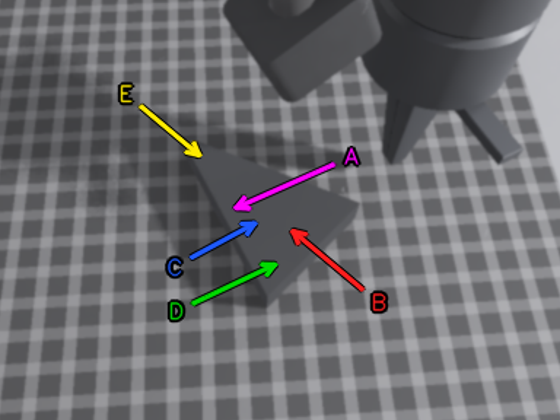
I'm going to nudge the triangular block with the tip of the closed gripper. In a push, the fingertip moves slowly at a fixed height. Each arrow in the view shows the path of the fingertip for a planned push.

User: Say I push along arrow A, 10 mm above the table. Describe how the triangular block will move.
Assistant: It slides, and turns counterclockwise by about 25° (seen from above).
